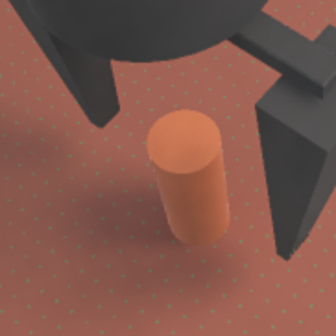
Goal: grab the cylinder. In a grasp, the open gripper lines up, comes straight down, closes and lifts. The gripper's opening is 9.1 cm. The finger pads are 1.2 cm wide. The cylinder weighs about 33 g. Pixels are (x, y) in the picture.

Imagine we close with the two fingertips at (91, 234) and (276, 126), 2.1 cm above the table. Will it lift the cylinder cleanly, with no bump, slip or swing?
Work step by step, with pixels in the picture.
Way in: clear.
The fingers overlap it by 4.3 cm from their tips.
Width at the pads: 2.6 cm
Once gripped, the pads press on it head-on.
Weight: about 33 g
Center of mass: (192, 183), 0.9 cm horizontally from the middle of where it's gripped
The pads can hold that.
Answer: Yes.
